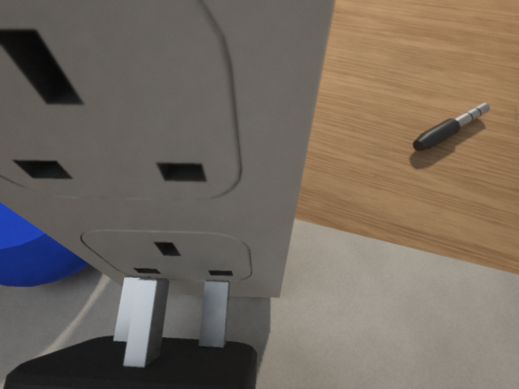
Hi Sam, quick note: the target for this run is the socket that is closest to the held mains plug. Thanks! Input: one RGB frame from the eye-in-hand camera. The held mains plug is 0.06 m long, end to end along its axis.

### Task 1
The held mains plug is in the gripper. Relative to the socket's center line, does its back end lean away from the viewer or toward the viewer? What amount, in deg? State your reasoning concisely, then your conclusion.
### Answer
If it were straight, the held mains plug would be seen about 74° from end-on
It's seen about 91° from end-on
Its back end leans 91 - 74 = 17° away from the viewer, so its tip points toward the viewer
Final answer: away, 17°

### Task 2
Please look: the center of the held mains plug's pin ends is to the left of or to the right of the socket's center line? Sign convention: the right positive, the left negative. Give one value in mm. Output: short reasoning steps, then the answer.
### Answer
Tip at (166,277), socket at (175,260)
Gap along the axis ≈ 6.1 mm
Pushed straight in, it lands at (171,254)
Its miss has a component of 5.1 px to the left
Scale that way ≈ 3.94 px/mm
Offset = 5.1 / 3.94 = 1.3 mm
Final answer: -1.3

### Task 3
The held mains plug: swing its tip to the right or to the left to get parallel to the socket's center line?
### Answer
right

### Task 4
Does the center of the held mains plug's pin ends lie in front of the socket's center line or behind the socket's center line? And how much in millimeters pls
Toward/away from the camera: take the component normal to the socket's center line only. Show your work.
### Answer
Tip at (166,277), socket at (175,260)
Gap along the axis ≈ 6.1 mm
Pushed straight in, it lands at (171,254)
Its miss has a component of 5.6 px toward the viewer
Scale that way ≈ 1.34 px/mm
Offset = 5.6 / 1.34 = 4.2 mm
Final answer: in front, 4.2 mm
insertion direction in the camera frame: [0.03, -0.83, 0.56]
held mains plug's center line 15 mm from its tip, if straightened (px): (151,347)
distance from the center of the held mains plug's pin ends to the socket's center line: 4.4 mm
